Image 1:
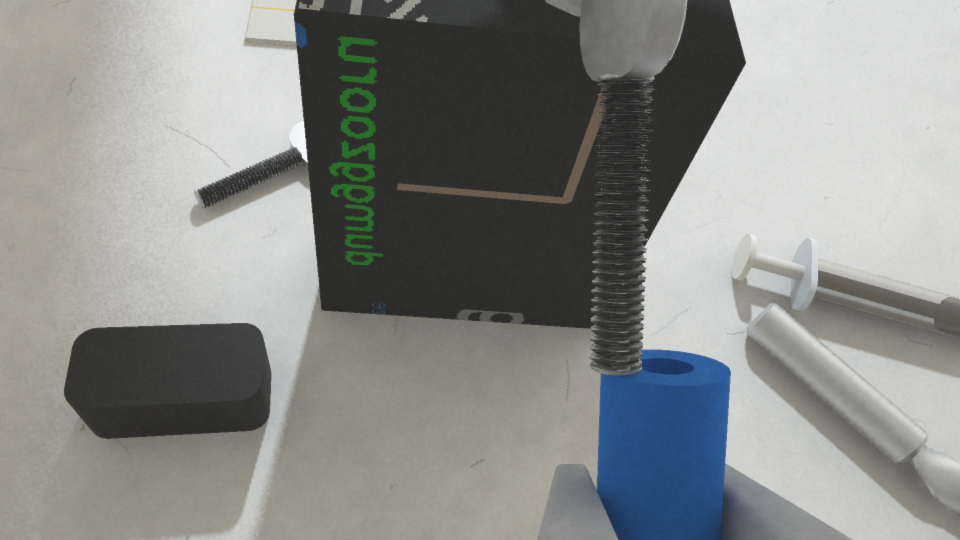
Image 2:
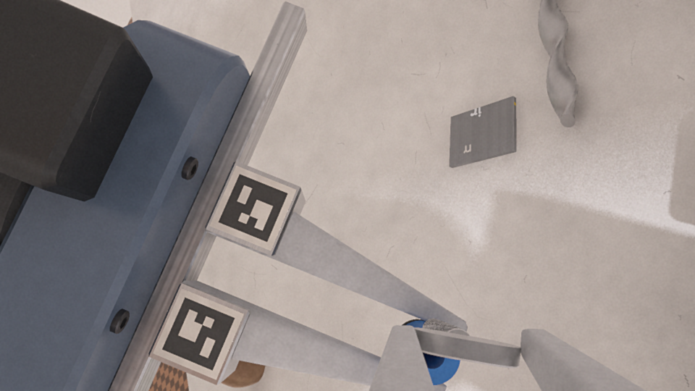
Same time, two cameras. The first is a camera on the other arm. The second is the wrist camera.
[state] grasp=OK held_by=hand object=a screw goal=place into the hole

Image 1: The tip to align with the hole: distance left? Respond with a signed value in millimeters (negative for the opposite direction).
-4.5

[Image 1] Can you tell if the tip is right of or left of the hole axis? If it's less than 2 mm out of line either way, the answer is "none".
Left

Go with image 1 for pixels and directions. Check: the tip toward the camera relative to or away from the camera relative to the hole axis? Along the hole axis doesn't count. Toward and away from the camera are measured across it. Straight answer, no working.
Toward

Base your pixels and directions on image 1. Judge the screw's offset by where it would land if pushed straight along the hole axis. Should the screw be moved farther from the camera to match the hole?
Yes

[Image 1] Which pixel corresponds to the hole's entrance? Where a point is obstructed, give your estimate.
(664, 366)

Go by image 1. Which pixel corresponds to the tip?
(615, 368)

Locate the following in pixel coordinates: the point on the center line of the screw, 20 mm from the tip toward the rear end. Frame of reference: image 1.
(623, 151)

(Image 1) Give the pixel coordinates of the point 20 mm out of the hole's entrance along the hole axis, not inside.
(674, 153)

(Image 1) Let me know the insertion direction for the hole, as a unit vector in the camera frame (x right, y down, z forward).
[-0.01, 0.99, 0.16]

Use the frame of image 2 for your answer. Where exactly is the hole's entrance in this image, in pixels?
(431, 355)

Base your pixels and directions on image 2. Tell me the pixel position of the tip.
(433, 330)

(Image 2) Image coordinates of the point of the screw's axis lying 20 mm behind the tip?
(450, 339)

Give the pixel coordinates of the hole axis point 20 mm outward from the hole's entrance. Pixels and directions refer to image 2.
(448, 369)

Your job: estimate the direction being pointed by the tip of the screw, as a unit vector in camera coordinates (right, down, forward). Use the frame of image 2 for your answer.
[0.01, 0.16, 0.99]

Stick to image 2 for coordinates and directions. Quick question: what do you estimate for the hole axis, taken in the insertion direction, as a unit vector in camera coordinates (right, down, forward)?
[0.01, 0.16, 0.99]

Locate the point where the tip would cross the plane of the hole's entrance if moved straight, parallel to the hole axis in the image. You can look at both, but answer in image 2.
(433, 330)

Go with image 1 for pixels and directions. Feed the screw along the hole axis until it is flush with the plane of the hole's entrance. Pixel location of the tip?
(615, 370)

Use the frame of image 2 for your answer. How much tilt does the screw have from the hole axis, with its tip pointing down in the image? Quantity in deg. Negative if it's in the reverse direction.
-0.1

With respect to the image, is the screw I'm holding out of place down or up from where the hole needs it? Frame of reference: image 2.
up

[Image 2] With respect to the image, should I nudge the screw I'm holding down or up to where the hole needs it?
down
